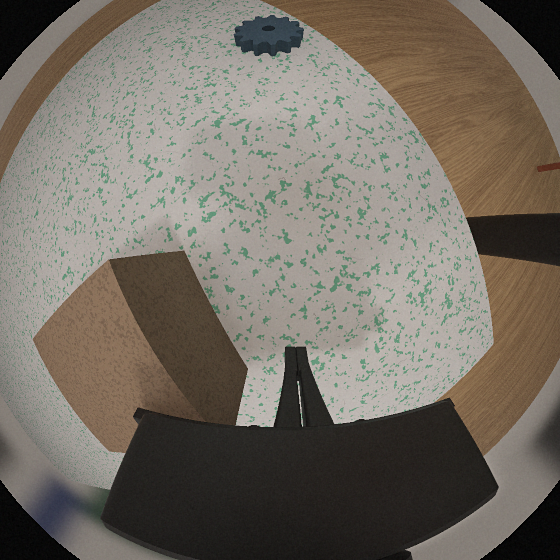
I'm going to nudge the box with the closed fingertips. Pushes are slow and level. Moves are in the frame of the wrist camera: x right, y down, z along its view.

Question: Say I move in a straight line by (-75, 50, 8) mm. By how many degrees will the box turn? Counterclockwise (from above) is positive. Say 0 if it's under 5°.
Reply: -39

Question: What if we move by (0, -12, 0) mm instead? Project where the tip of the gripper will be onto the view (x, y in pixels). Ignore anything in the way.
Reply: (295, 331)
